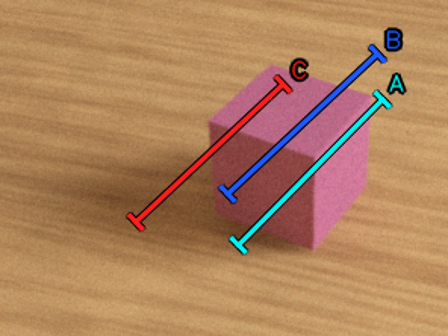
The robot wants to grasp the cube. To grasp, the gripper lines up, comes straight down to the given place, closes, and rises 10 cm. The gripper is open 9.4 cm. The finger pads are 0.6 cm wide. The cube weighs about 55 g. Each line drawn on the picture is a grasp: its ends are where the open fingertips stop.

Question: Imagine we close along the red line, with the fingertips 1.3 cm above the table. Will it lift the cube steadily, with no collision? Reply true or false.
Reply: false
